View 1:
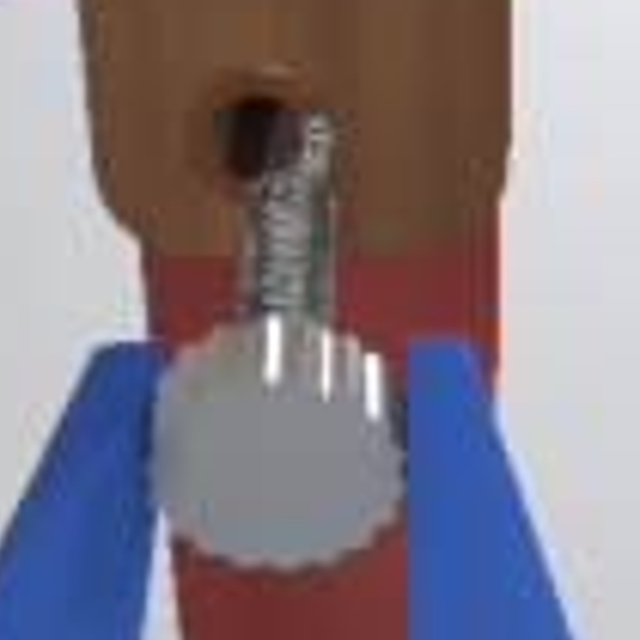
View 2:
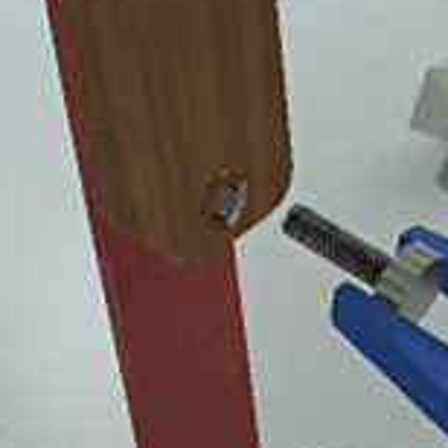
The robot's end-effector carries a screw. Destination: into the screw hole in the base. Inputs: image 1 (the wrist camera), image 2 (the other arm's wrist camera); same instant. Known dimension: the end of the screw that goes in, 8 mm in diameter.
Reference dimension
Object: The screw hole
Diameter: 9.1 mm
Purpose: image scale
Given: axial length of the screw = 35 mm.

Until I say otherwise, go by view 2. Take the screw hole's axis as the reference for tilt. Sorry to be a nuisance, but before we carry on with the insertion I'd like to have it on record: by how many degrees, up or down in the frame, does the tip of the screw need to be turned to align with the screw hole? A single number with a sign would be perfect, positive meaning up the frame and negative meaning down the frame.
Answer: -7°
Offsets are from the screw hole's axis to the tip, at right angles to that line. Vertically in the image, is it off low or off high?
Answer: High
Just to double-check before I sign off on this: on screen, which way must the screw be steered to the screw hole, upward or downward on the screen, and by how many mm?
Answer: Downward, 2.6 mm
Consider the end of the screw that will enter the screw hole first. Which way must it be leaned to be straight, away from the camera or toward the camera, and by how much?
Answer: Away from the camera, 9°
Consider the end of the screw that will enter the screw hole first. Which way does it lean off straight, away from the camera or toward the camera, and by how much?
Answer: Toward the camera, 9°
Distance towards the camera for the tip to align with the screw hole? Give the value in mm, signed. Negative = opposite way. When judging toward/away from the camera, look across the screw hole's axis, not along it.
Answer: +2.9
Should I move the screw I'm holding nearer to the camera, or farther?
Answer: I should move it nearer.
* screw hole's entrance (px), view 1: (257, 139)
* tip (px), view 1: (289, 205)
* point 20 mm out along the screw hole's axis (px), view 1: (239, 225)
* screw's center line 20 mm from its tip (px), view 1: (281, 350)
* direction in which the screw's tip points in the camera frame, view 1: [-0.01, -0.70, 0.72]
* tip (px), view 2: (291, 217)
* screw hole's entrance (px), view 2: (226, 202)
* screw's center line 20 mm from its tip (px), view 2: (365, 262)
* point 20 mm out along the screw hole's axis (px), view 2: (295, 233)
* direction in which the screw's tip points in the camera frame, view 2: [-0.75, -0.48, 0.45]
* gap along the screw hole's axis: 15.5 mm
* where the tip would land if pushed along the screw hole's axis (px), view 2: (238, 195)
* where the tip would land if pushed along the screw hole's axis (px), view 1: (298, 140)
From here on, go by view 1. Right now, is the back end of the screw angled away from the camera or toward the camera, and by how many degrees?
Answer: Away from the camera, 11 degrees
